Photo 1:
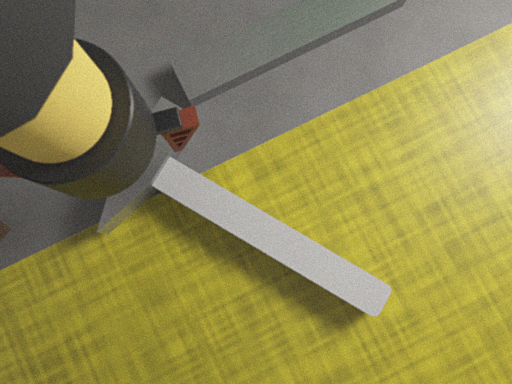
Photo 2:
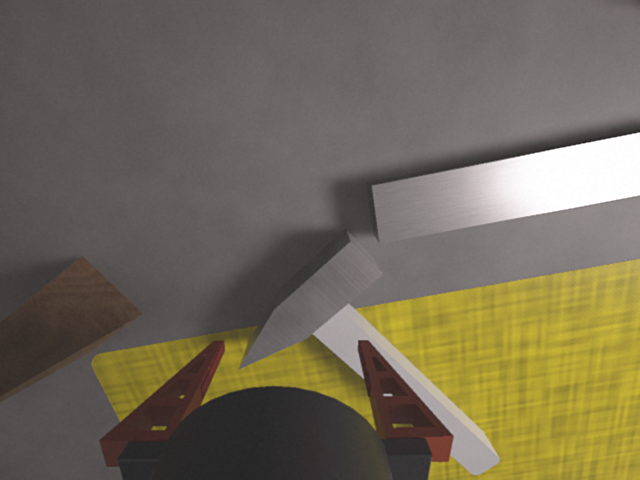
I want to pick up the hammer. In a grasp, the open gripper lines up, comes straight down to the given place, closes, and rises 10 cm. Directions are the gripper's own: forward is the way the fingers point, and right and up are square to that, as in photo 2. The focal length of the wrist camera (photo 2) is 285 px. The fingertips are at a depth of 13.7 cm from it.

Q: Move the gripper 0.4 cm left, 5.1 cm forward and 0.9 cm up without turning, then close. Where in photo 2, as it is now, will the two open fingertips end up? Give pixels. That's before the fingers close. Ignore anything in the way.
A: (240, 281) and (339, 281)

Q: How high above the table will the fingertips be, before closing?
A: -0.1 cm

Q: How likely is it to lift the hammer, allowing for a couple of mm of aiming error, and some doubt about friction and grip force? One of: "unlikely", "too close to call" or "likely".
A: unlikely

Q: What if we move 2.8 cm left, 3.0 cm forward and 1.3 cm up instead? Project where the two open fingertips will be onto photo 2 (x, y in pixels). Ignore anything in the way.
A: (188, 291) and (301, 292)

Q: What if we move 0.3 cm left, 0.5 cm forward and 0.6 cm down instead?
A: (222, 349) and (349, 349)
